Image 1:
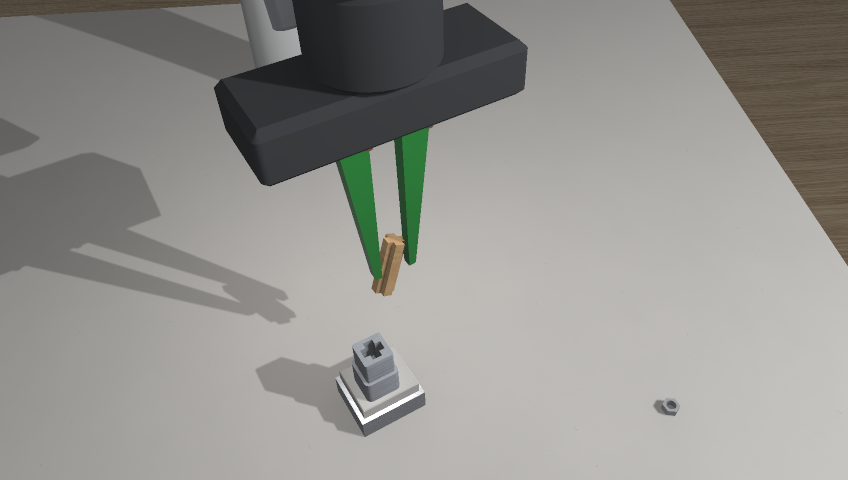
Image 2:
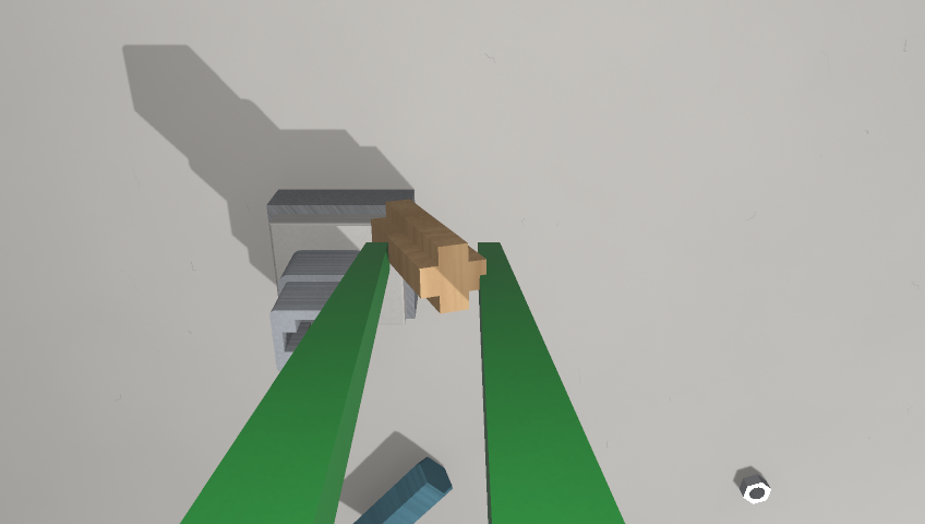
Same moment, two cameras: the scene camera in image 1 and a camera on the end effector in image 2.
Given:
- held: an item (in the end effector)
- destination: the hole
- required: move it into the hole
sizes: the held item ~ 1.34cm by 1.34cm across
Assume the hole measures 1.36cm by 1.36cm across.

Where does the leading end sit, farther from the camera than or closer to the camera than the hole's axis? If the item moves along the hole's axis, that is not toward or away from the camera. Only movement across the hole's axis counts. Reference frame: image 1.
Farther
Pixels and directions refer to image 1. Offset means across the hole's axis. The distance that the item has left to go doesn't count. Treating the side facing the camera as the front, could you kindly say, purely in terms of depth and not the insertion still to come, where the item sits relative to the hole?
Behind it
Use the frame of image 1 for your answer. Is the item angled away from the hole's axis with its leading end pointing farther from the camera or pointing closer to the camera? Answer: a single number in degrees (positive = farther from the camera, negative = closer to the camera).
-14
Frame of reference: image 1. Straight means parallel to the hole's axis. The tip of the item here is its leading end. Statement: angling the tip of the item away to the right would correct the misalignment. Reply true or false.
true
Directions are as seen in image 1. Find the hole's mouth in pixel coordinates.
[372, 349]
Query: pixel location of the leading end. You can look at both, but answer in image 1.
[382, 289]
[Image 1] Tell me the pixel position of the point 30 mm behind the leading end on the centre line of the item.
[392, 250]
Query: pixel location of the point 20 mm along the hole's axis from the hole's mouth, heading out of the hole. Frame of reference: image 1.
[369, 329]
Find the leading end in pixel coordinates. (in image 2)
[399, 227]
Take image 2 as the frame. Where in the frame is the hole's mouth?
[309, 342]
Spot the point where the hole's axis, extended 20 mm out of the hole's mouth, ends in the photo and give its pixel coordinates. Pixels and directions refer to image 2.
[292, 385]
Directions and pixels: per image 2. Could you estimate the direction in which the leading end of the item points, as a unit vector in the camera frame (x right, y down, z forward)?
[-0.36, -0.30, 0.88]
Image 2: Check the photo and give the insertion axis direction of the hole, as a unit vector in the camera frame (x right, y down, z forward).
[0.00, -0.42, 0.91]
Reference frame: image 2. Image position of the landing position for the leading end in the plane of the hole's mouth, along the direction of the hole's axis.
[400, 220]
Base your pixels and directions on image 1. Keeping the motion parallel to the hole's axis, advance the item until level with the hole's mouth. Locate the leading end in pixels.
[383, 294]
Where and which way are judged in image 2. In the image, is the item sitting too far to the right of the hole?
Yes
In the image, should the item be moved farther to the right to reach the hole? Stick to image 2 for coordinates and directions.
No
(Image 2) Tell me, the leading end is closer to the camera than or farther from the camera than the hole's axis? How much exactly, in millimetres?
Closer, 41.1 mm
